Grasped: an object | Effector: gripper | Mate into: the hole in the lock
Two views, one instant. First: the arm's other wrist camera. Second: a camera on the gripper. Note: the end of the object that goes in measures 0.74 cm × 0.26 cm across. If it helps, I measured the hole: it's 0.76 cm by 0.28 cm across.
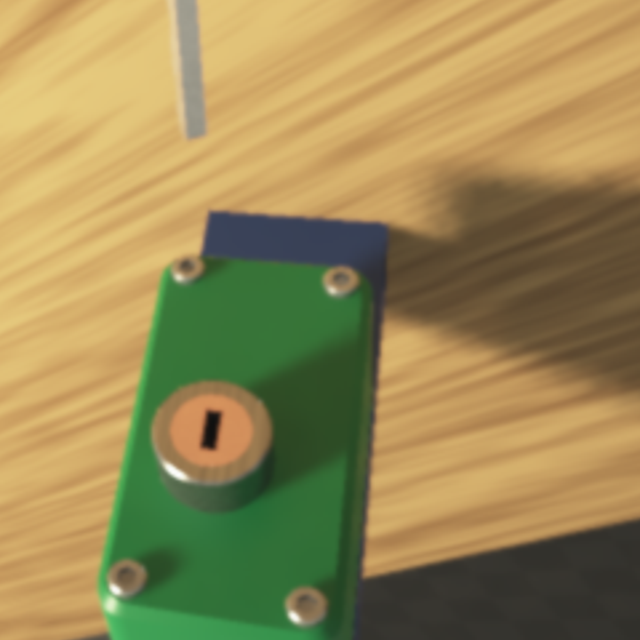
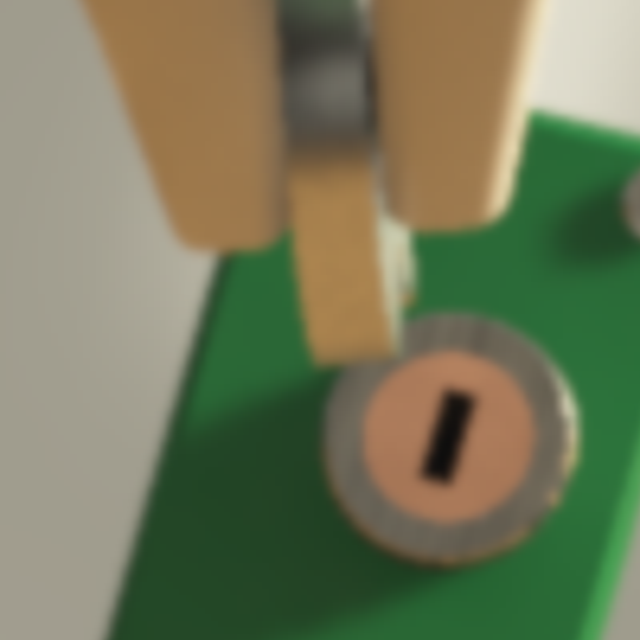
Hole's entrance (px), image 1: [211, 430]
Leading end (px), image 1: [192, 132]
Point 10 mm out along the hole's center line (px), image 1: [206, 397]
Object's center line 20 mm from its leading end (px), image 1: [182, 18]
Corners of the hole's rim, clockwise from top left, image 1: [206, 409], [223, 411], [216, 451], [199, 449]
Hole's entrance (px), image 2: [448, 436]
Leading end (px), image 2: [389, 269]
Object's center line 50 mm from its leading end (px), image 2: [327, 85]
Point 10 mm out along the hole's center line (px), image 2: [448, 421]
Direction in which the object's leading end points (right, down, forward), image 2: [0.20, 0.00, 0.98]
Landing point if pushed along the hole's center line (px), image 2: [402, 425]
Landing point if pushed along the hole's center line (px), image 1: [233, 432]

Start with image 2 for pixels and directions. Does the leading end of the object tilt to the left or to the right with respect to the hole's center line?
Right

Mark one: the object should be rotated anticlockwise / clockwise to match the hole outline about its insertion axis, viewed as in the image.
clockwise

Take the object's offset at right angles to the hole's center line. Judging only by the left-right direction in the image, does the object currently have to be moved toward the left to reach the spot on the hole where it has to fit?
No

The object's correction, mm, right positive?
3.6 mm

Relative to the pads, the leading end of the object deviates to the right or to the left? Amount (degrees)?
Right, 3°

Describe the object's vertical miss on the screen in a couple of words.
Too far up

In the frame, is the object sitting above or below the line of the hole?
Above

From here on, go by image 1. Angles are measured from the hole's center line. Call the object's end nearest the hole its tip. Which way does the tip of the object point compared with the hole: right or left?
Left
